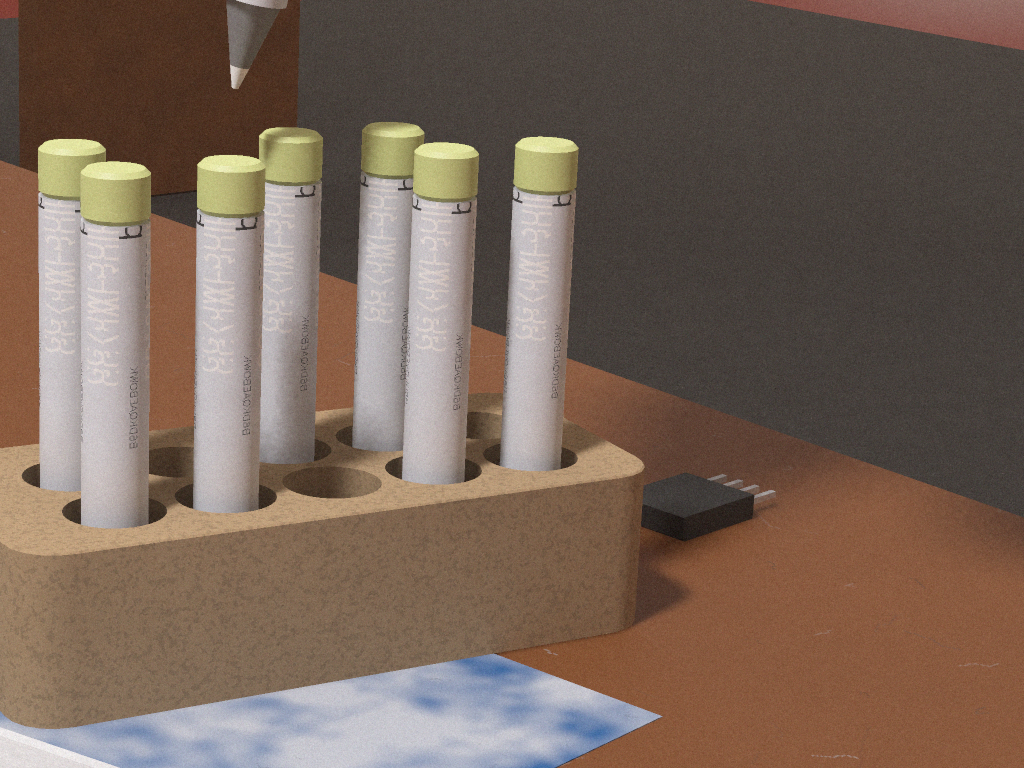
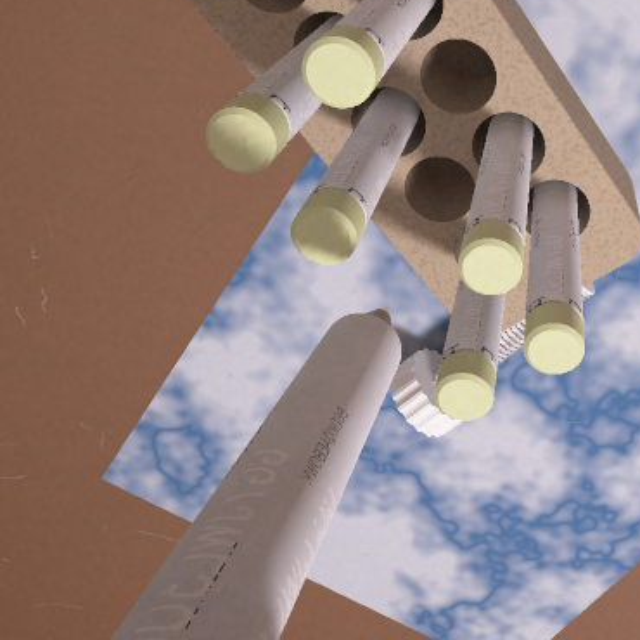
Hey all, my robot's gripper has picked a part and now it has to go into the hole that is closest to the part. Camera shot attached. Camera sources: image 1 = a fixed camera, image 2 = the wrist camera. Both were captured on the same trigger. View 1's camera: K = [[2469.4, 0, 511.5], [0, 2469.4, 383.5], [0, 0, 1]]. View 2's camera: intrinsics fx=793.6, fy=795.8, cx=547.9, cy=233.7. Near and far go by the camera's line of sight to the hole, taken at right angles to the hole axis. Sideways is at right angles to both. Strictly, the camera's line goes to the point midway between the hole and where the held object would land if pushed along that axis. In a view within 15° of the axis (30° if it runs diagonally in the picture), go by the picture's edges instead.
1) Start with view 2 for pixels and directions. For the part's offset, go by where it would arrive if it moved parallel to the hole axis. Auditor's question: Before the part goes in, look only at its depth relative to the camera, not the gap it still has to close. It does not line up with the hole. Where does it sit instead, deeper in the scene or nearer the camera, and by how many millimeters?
Nearer the camera, 9.5 mm
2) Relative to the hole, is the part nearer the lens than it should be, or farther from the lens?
Nearer
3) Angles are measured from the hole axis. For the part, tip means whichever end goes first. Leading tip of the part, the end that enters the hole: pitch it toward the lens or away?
Toward the lens
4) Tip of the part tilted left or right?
Right
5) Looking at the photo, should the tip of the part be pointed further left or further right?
It should be pointed further left.
